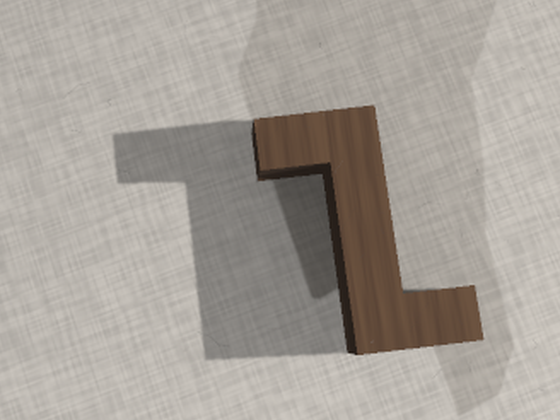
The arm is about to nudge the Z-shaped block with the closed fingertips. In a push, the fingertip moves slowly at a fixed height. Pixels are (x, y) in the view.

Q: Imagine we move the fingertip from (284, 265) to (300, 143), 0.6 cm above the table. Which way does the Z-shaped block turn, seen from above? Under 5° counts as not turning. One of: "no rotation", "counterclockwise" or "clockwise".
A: clockwise

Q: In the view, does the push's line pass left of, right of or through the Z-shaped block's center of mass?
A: Left of it

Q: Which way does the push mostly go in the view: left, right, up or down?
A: up
